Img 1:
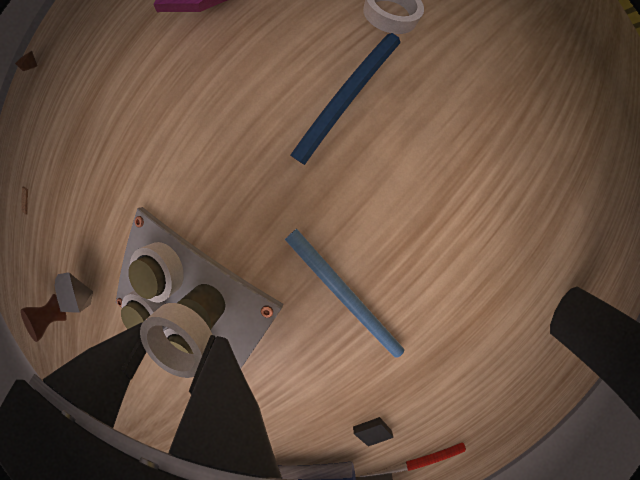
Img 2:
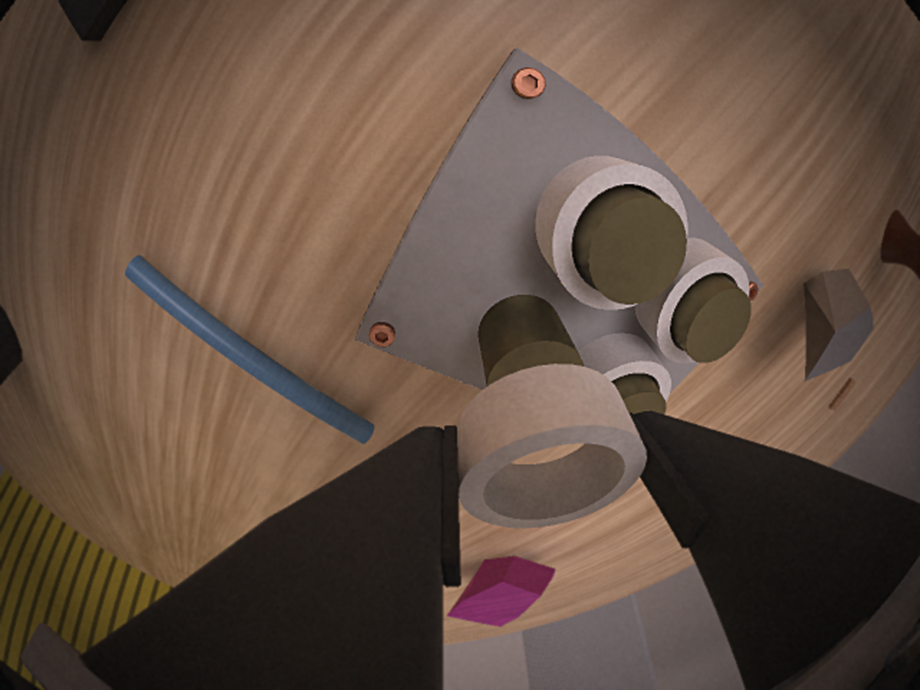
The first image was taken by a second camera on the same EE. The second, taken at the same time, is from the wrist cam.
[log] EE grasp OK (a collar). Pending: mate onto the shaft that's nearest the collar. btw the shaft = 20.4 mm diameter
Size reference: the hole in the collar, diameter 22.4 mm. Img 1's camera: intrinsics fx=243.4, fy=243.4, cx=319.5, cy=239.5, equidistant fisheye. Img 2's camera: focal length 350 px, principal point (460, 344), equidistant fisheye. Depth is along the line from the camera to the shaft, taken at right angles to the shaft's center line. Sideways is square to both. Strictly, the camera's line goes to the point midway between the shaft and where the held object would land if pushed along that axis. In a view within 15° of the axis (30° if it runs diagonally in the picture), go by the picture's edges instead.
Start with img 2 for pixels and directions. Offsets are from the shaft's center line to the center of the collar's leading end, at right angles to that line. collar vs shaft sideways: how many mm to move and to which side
1.8 mm, right

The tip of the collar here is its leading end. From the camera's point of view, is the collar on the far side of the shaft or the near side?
The near side

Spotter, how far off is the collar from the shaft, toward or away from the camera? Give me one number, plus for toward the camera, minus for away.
+0.9 mm

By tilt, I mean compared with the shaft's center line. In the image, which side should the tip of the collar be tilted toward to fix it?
Left

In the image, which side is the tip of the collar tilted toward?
Right
